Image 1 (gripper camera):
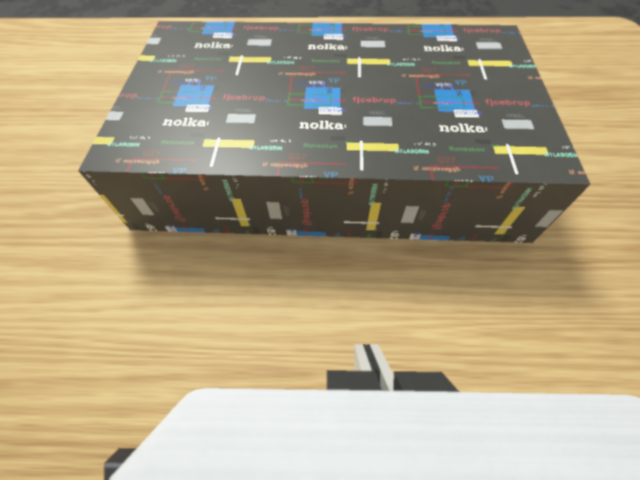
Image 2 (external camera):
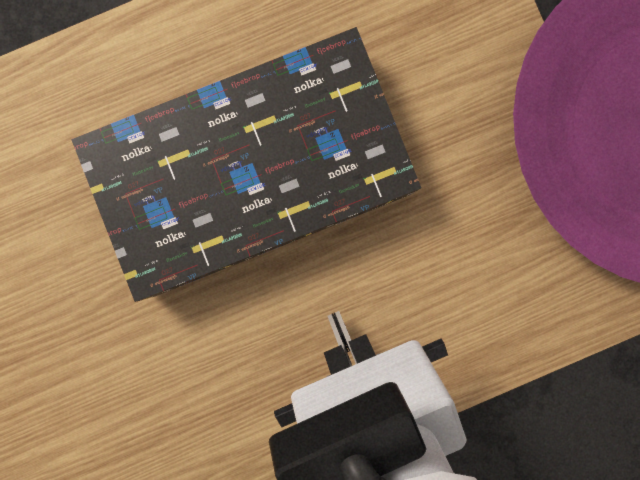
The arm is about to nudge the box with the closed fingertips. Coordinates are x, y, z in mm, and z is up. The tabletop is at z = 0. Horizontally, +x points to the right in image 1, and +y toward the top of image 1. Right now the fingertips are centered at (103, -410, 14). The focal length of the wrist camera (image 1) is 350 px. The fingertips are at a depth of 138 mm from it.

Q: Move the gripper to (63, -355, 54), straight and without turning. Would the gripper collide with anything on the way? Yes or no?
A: No

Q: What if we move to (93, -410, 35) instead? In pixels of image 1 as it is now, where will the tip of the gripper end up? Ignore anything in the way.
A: (343, 351)

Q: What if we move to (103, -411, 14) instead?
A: (366, 367)
